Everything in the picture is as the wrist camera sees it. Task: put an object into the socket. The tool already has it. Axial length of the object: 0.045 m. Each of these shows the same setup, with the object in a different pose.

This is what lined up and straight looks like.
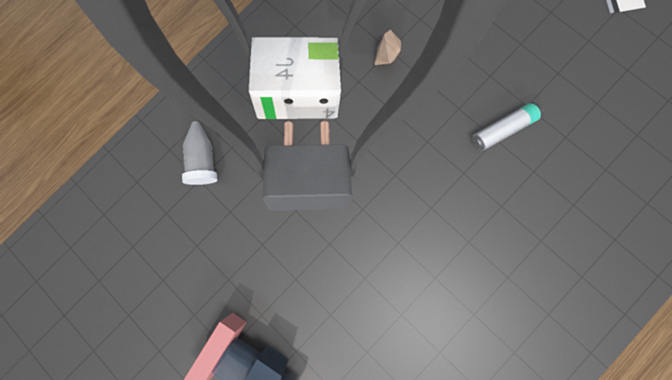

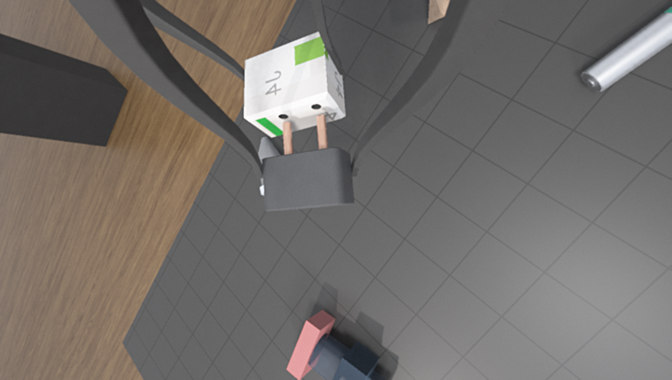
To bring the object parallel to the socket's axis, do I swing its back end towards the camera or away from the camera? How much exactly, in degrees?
towards, 13°
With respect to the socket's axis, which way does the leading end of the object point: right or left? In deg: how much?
left, 2°
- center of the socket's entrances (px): [299, 111]
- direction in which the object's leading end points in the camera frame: [-0.08, -0.99, 0.06]

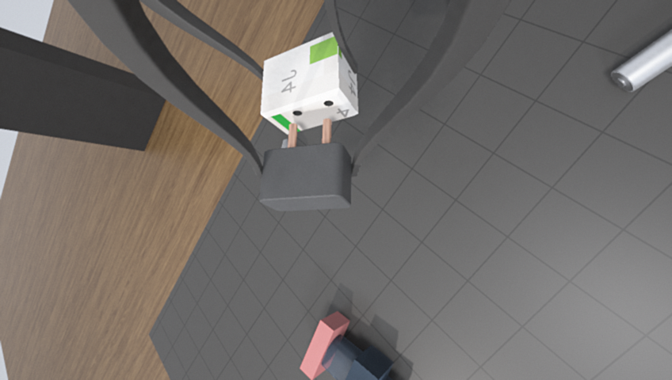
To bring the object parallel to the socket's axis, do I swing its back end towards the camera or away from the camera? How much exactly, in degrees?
towards, 2°
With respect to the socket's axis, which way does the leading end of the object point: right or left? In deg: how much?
right, 2°
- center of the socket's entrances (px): [312, 108]
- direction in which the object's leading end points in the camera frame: [0.03, -0.96, 0.29]

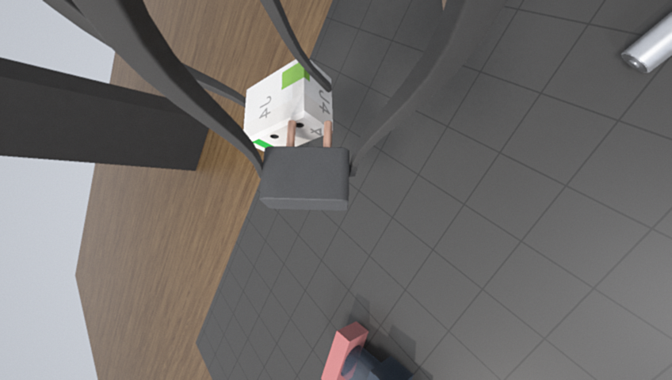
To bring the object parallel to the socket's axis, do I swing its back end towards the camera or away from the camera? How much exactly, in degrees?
towards, 5°
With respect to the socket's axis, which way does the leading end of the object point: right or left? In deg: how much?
right, 3°
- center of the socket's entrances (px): [286, 131]
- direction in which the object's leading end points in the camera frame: [0.03, -0.97, 0.26]

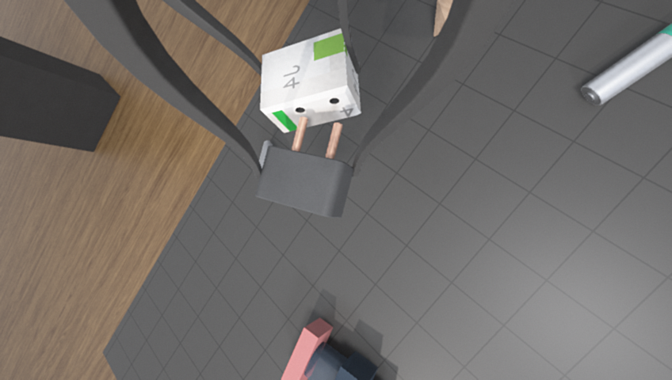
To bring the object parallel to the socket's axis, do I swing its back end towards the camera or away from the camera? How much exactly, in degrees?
towards, 20°
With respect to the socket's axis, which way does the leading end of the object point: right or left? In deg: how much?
right, 16°
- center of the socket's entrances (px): [316, 105]
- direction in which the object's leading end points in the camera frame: [0.25, -0.97, 0.01]

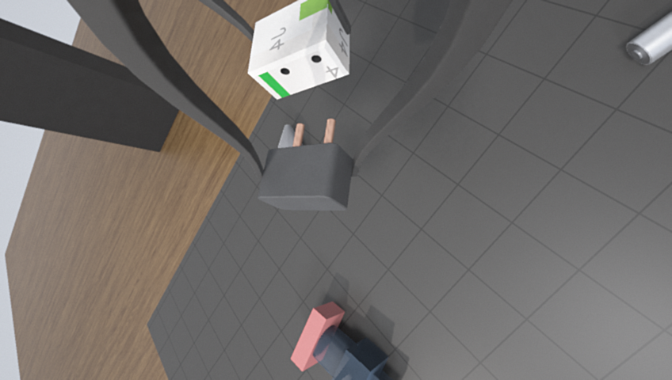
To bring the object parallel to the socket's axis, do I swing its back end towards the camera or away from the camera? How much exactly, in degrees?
towards, 4°
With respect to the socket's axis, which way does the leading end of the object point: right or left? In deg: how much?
right, 6°
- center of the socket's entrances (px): [300, 65]
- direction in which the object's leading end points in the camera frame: [0.14, -0.95, 0.28]

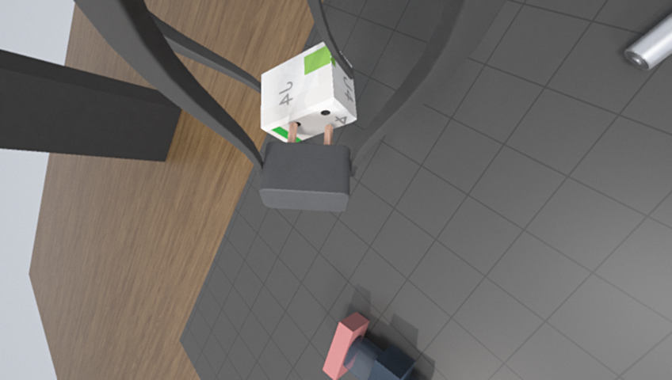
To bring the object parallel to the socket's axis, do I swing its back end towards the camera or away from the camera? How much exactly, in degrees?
away, 6°
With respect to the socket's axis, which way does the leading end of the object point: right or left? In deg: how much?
right, 6°
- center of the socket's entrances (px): [310, 118]
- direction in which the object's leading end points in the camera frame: [0.04, -0.91, 0.41]

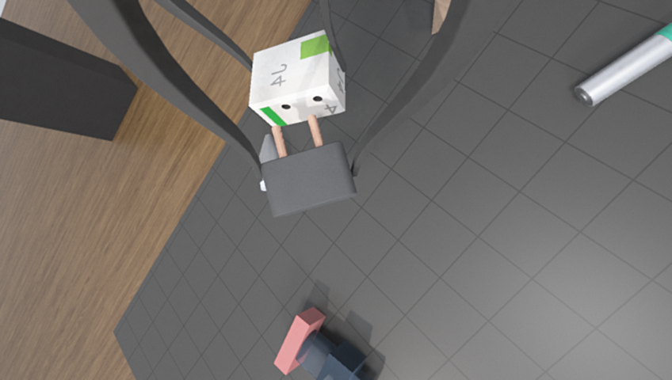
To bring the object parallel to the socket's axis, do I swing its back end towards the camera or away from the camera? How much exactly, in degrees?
towards, 11°
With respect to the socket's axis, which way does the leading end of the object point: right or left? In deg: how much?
left, 17°
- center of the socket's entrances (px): [301, 102]
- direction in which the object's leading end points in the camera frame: [-0.27, -0.96, 0.09]
